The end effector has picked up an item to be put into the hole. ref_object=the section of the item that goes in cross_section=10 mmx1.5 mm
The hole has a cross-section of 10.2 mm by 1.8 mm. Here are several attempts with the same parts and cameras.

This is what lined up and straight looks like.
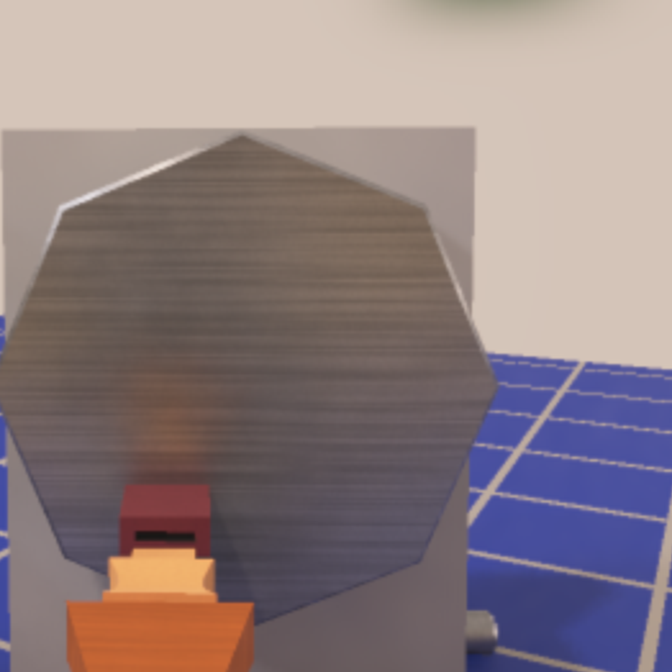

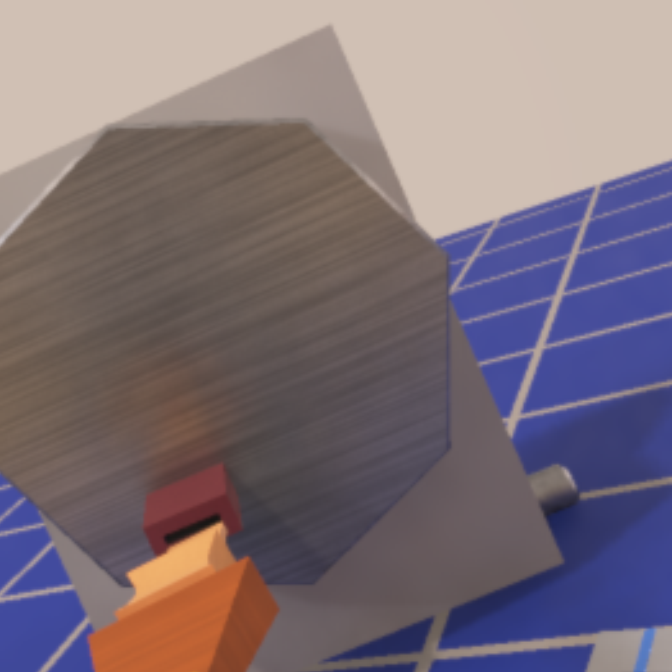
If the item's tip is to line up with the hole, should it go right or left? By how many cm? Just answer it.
0.1 cm left

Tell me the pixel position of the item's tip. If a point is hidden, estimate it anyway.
x=197, y=538

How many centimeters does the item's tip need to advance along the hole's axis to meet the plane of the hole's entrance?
0.7 cm

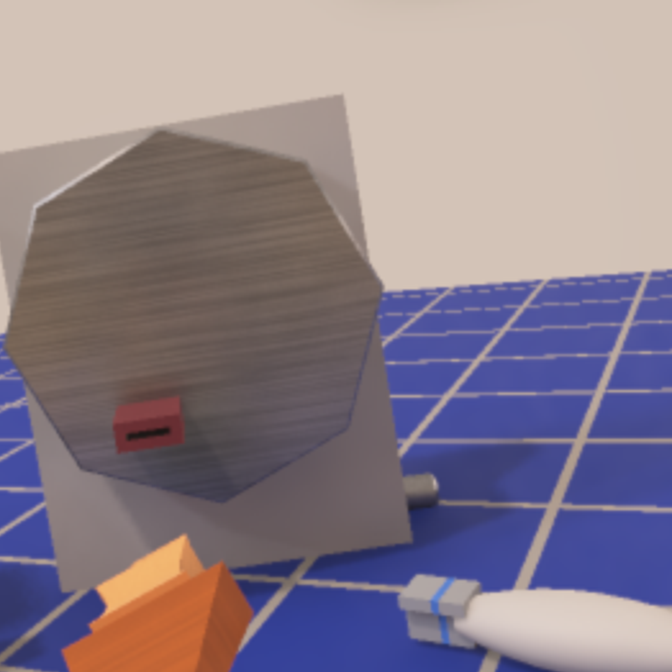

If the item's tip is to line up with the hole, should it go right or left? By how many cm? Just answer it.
0.5 cm left

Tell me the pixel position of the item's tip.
x=161, y=552

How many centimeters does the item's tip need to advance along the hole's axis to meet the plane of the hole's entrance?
6.6 cm

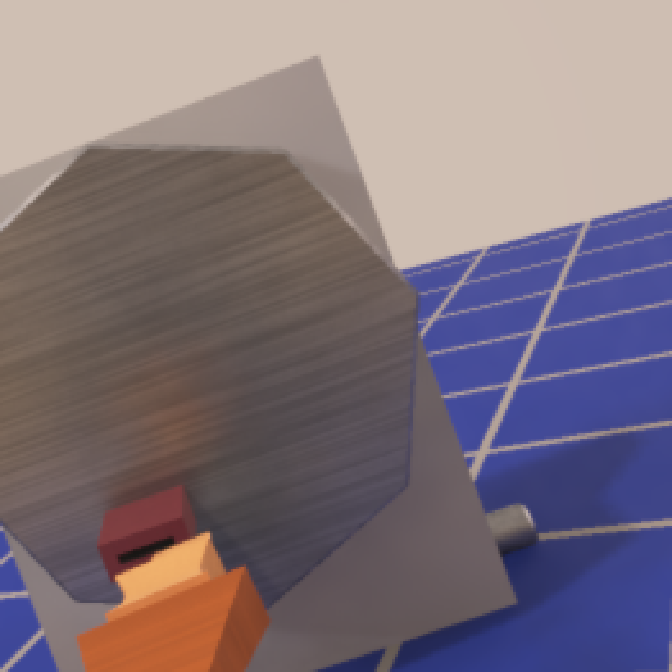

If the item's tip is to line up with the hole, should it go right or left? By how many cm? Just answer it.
0.6 cm left

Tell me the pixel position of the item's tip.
x=183, y=547

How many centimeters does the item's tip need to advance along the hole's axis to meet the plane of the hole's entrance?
0.7 cm

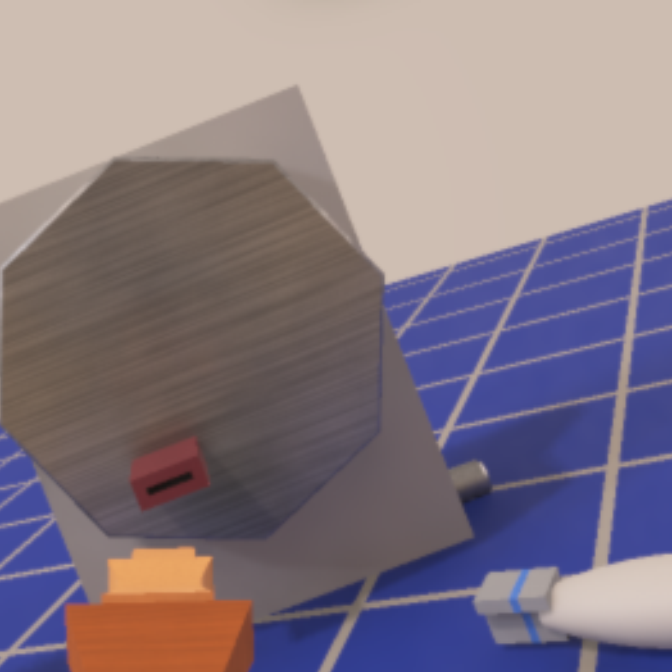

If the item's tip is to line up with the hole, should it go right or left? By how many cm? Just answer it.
0.1 cm right

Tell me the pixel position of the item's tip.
x=164, y=553

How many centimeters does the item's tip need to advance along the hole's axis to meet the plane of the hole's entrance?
4.8 cm

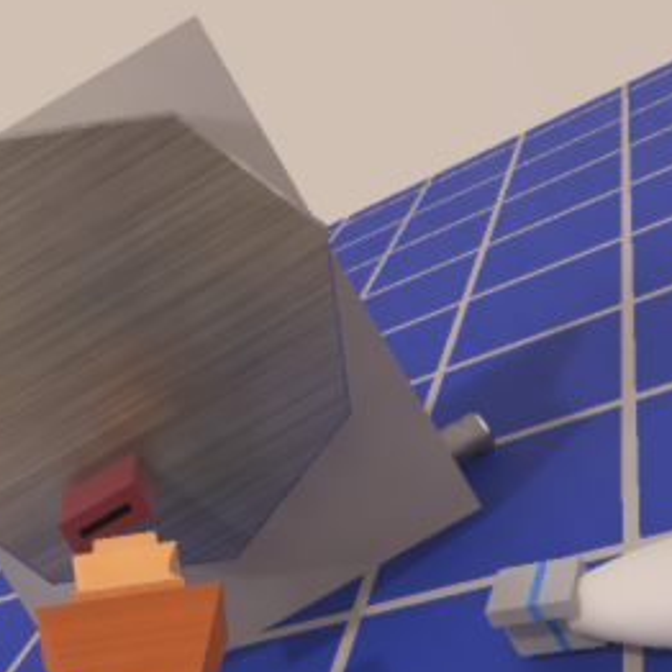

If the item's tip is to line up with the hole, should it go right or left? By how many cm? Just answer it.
0.3 cm left

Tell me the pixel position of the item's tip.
x=125, y=540

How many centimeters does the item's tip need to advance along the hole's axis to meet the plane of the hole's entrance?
1.2 cm

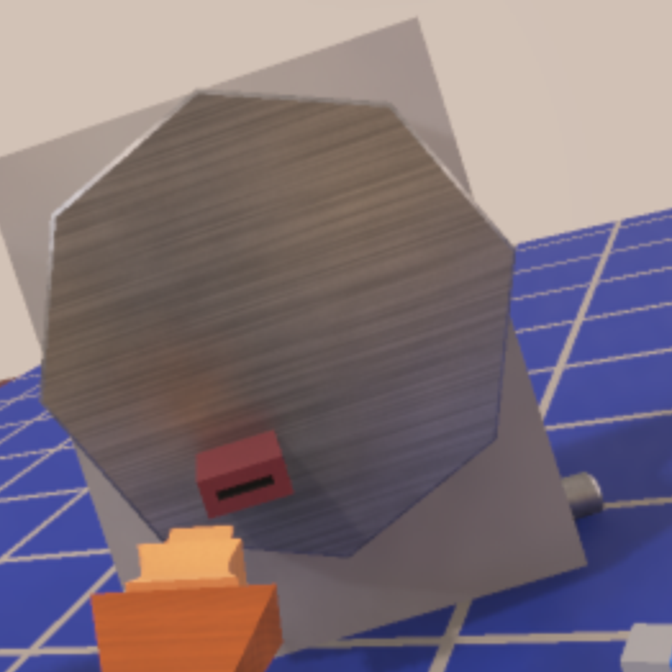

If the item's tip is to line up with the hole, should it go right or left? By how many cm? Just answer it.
0.8 cm right

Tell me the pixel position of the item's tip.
x=202, y=531

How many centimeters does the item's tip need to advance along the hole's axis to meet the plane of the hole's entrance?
1.2 cm

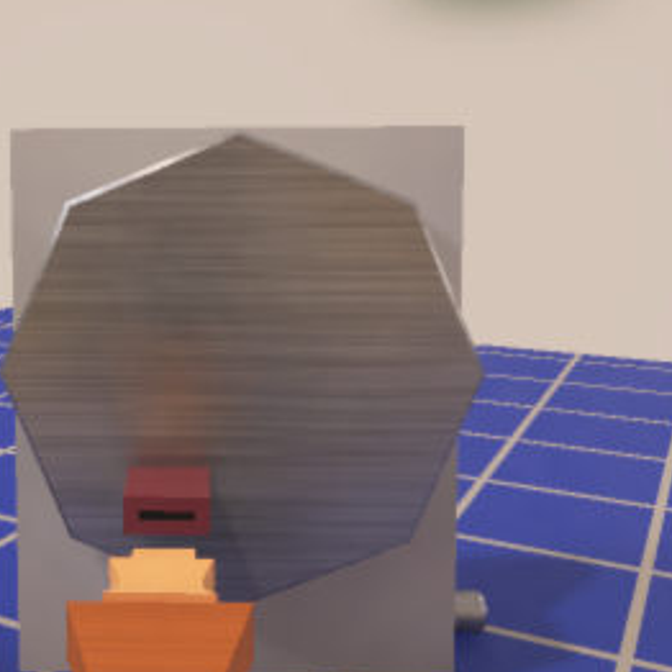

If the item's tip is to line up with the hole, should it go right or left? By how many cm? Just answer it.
0.0 cm

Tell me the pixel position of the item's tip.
x=164, y=553

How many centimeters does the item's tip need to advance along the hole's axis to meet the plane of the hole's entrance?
1.6 cm
